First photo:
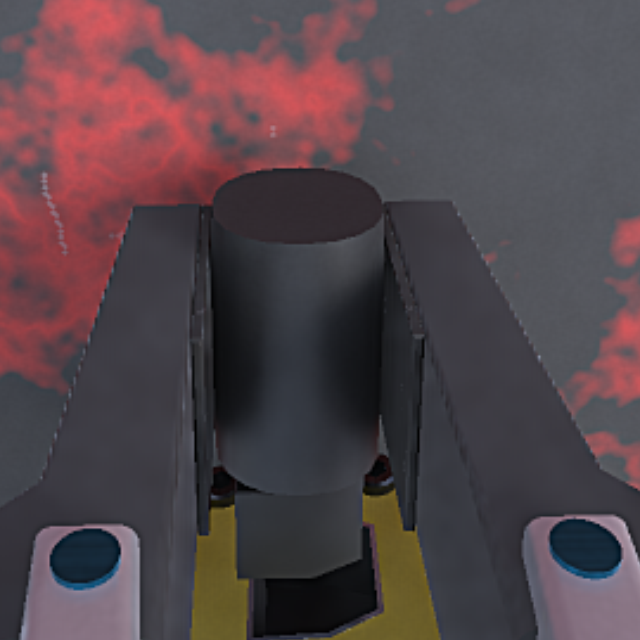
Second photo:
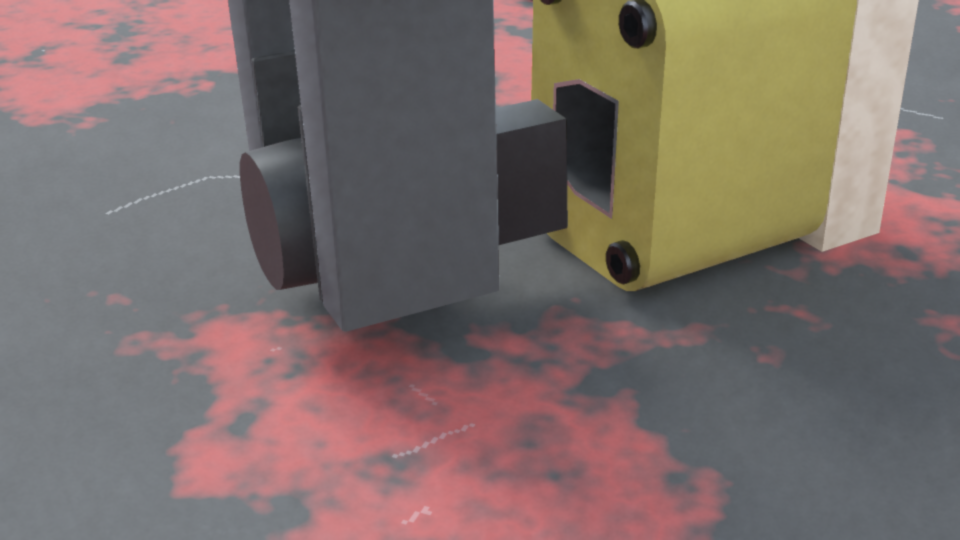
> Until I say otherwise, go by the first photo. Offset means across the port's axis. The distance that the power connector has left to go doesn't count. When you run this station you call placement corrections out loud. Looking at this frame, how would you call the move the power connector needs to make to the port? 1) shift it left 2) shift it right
2

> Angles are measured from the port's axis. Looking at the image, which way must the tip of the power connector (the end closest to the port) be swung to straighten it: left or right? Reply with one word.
right

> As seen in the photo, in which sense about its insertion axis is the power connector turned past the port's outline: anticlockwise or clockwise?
anticlockwise
